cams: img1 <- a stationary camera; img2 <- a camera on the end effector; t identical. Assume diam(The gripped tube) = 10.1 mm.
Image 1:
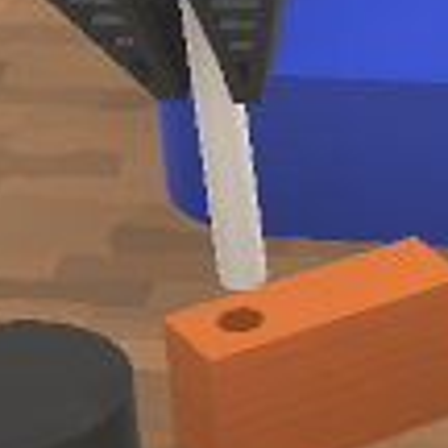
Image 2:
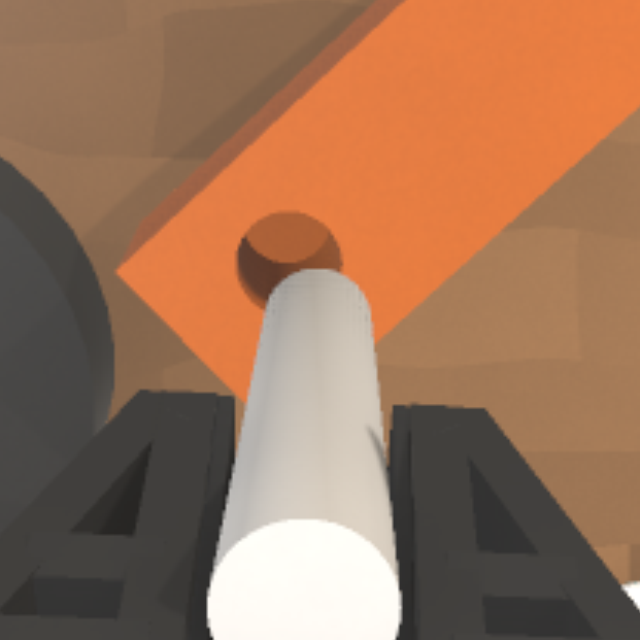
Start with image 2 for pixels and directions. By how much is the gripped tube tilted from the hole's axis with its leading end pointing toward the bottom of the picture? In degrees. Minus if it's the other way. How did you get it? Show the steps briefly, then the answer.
Leading end at [318, 319]
50 mm back along its center line: [310, 480]
If it were straight, that would be at [339, 476]
The difference has a component of 3.1 px toward the bottom of the picture
At about 14.64 px/mm, that's 3.1 / 14.64 = 0.2 mm
Its tail end leans asin(0.2 / 50) = 0° that way
Answer: 0
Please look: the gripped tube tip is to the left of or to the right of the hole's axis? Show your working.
Leading end at [318, 319], hole at [289, 264]
Gap along the axis ≈ 11.7 mm
Pushed straight in, it lands at [314, 295]
Its miss has a component of 24.5 px right
Scale that way ≈ 9.91 px/mm
Offset = 24.5 / 9.91 = 2.5 mm
Answer: right
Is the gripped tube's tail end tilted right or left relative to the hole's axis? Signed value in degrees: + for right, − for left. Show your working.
Leading end at [318, 319]
50 mm back along its center line: [310, 480]
If it were straight, that would be at [339, 476]
The difference has a component of 29.2 px left
At about 15.38 px/mm, that's 29.2 / 15.38 = 1.9 mm
Its tail end leans asin(1.9 / 50) = 2° that way, so its leading end points right
Answer: -2
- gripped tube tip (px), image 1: [243, 280]
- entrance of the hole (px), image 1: [240, 320]
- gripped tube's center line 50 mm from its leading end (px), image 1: [214, 68]
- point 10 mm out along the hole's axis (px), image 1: [236, 279]
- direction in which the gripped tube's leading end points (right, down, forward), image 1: [0.05, 0.89, 0.46]
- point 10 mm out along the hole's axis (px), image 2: [290, 283]
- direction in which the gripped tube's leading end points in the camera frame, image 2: [-0.07, -0.34, 0.94]
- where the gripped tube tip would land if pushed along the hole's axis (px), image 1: [248, 327]
